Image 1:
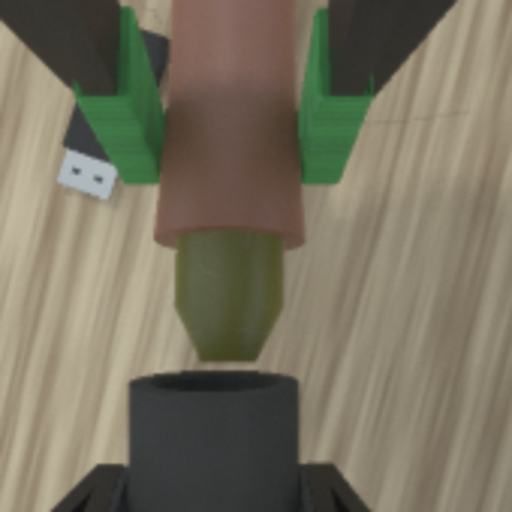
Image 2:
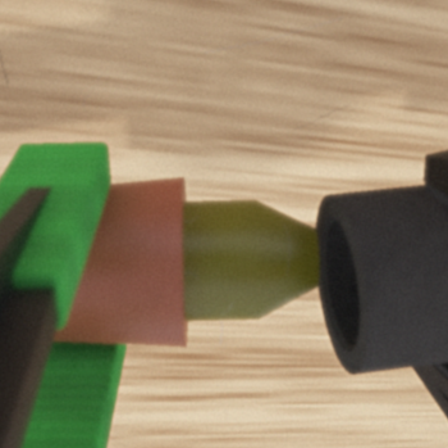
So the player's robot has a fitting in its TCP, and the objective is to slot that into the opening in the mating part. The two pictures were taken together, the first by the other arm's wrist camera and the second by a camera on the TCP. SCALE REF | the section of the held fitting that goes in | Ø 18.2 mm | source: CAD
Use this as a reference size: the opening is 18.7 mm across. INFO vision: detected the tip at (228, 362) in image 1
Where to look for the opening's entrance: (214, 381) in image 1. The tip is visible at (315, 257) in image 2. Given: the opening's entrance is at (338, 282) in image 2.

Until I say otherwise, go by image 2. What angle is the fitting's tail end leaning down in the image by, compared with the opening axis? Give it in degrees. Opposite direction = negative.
-5
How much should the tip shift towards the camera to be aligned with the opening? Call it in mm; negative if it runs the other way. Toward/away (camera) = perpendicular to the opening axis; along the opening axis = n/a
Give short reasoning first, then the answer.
Image 2: tip at (315, 257), opening at (338, 282)
Image 1: tip at (228, 362), opening at (214, 381)
Let g be the gap along the axis, d the offset away from image 2's camera, and s the offset downward in image 2
s ≈ -4.1 mm
In image 2 it looks 3.0 mm out along the axis: 0.97 g + 0.26 d = 3.0
In image 1 it looks 2.2 mm across the axis (right is positive): -0.51 d - 0.86 s = 2.2
Solving: g = 2.4 mm, d = 2.6 mm
Answer: 2.6
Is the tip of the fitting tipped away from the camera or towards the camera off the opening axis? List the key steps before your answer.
If it were straight, the fitting would be seen about 76° from end-on
It's seen about 83° from end-on
Its tail end leans 83 - 76 = 7° away from the camera, so its tip points towards the camera
Answer: Towards
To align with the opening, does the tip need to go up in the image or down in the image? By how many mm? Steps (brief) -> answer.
Tip at (315, 257), opening at (338, 282)
Gap along the axis ≈ 2.4 mm
Pushed straight in, it lands at (330, 255)
Its miss has a component of 27.7 px up in the image
Scale that way ≈ 6.69 px/mm
Offset = 27.7 / 6.69 = 4.1 mm
Answer: 4.1 mm down
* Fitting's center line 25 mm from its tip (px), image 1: (230, 213)
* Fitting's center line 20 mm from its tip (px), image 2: (185, 260)
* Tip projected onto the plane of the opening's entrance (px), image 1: (228, 377)
